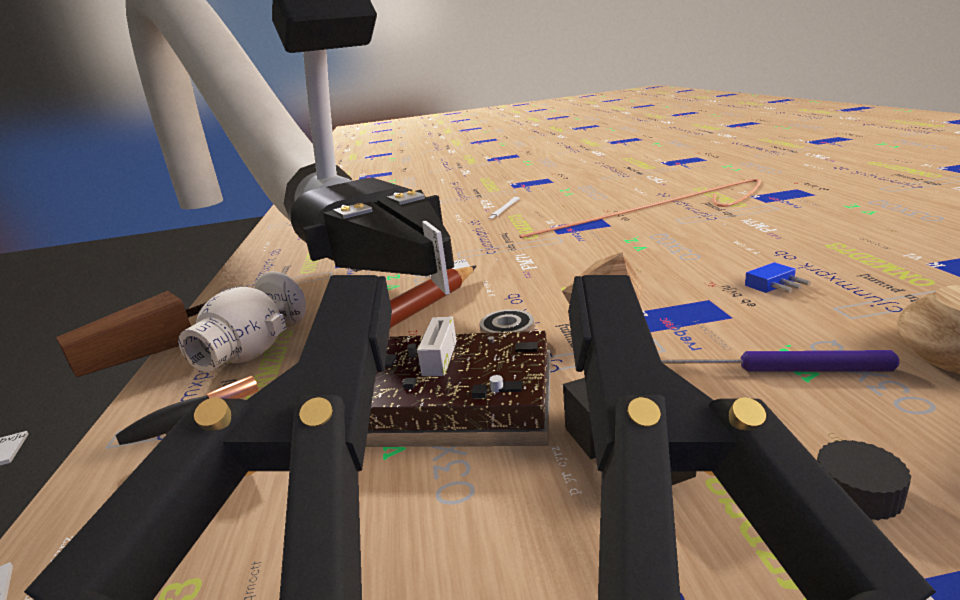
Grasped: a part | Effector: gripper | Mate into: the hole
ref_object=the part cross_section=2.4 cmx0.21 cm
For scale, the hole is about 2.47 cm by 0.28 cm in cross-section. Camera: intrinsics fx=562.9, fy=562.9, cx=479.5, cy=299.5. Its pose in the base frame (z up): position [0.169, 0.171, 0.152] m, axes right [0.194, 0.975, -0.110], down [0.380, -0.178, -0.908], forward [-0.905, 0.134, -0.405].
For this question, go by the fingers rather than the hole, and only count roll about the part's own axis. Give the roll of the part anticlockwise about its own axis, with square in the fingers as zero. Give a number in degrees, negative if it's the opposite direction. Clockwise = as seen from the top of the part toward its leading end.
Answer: -10
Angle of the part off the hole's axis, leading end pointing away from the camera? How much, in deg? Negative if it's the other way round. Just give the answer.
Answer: 0
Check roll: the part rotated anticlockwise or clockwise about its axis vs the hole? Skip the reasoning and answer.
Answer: anticlockwise
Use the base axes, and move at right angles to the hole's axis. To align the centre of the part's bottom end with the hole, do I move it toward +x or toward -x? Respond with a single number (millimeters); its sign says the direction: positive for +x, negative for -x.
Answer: 28.0
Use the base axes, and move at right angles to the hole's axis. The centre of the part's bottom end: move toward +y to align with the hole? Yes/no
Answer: no
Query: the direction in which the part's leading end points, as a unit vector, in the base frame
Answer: [0.00, 0.00, -1.00]
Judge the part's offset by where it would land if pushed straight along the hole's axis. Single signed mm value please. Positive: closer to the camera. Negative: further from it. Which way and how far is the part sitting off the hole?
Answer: -28.4
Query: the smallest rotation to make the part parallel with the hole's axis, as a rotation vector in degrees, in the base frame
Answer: [0, 0, 0]
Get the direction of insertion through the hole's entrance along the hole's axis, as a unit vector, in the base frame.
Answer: [0.00, 0.00, -1.00]
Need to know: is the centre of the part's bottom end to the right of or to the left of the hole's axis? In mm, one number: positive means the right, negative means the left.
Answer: 5.5
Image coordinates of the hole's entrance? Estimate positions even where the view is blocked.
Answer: [435, 332]
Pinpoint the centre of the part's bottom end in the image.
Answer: [440, 286]
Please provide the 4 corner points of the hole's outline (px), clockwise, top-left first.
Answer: [438, 320], [443, 320], [433, 344], [427, 345]
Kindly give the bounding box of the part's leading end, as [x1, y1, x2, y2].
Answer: [431, 279, 449, 295]
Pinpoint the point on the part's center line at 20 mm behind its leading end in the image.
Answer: [434, 249]
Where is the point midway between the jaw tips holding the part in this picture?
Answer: [439, 256]
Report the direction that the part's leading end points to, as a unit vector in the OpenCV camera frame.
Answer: [0.11, 0.91, 0.40]
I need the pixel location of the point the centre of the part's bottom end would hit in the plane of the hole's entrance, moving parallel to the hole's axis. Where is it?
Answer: [443, 306]
